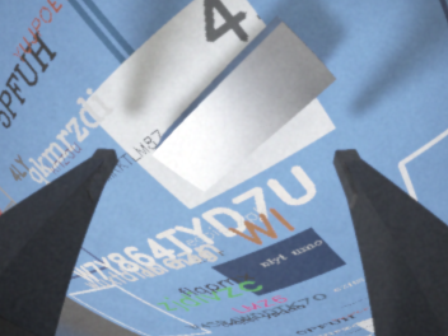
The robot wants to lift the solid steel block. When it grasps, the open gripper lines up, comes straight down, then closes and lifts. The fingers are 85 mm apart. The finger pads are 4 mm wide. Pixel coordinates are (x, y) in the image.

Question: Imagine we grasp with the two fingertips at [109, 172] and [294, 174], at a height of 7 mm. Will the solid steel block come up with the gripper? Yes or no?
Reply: No
